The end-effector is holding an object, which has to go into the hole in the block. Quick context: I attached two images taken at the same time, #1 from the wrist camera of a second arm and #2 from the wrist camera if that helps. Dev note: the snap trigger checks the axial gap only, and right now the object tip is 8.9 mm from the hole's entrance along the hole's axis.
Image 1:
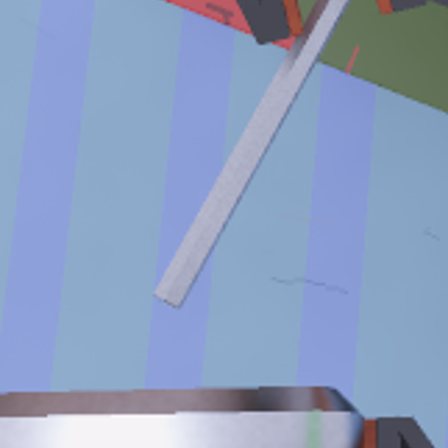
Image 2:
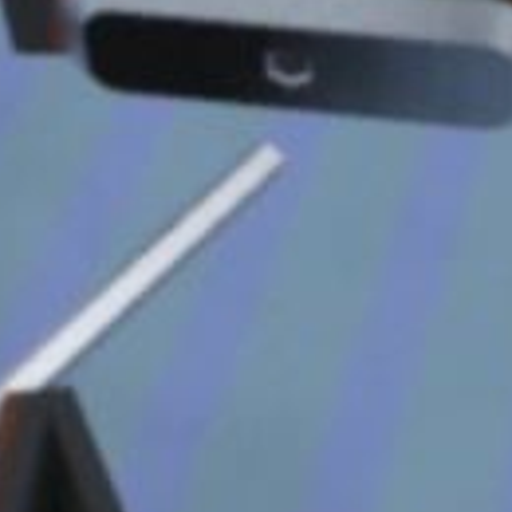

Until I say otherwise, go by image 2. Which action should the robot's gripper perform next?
Tilt the object's rear end 28° right and 5° closer to the camera, pivoting on its leading end. Move the object 1.1 mm closer to the camera. Then slide it straight in.
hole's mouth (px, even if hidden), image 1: (161, 394)
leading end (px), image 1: (166, 303)
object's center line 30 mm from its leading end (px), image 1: (310, 41)
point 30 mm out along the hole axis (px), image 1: (170, 92)
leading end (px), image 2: (270, 156)
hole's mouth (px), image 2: (289, 66)
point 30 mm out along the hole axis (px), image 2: (217, 365)
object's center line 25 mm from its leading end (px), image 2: (49, 361)
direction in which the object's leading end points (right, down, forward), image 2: [0.63, -0.48, 0.60]
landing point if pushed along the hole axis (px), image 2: (289, 76)
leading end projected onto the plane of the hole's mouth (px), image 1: (163, 395)
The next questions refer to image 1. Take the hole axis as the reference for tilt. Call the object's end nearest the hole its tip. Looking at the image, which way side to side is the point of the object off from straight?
Left
